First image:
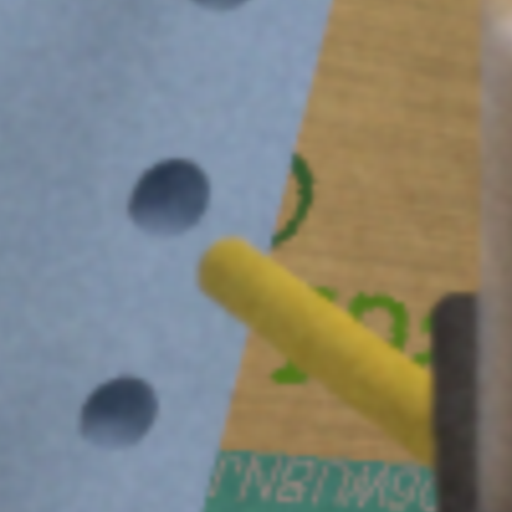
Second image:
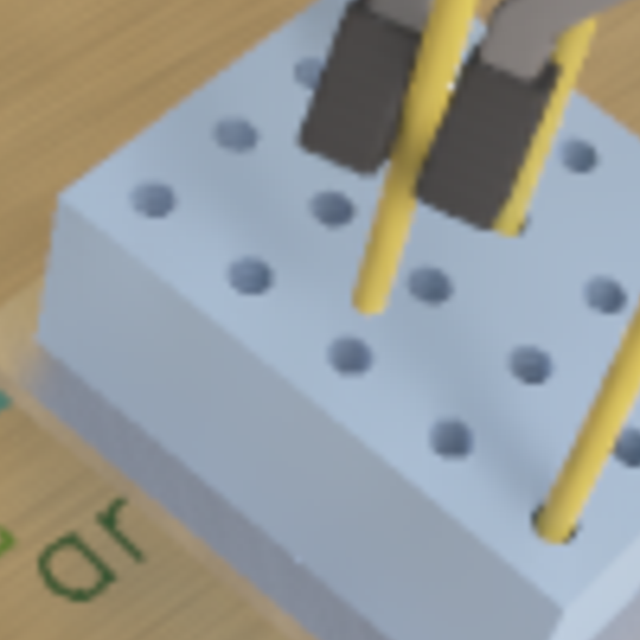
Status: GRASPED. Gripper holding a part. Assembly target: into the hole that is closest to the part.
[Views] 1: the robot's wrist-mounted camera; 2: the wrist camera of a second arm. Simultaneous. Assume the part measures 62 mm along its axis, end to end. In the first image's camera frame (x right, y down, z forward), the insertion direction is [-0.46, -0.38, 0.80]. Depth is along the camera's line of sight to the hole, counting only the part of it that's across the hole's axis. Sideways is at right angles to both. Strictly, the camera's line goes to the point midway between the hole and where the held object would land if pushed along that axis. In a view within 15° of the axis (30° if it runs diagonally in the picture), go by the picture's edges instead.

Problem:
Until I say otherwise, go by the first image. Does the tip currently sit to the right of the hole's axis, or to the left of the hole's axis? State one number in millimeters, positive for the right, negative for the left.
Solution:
-0.6
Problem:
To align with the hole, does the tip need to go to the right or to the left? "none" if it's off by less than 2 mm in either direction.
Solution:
none
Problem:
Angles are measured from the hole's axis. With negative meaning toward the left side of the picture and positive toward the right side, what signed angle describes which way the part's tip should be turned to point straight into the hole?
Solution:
+5.7°
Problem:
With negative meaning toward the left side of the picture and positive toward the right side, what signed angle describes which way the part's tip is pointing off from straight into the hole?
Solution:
-5.7°
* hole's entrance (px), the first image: (169, 199)
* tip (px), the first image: (222, 265)
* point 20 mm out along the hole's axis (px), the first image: (303, 334)
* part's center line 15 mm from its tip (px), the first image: (357, 367)
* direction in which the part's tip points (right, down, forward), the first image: [-0.57, -0.35, 0.75]
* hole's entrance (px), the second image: (349, 355)
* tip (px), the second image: (368, 301)
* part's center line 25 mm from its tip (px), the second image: (403, 183)
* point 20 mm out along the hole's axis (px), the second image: (382, 253)
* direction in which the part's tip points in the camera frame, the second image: [0.06, 0.43, 0.90]
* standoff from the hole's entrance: 10.1 mm
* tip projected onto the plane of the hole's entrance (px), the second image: (351, 351)
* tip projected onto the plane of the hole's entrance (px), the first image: (159, 201)
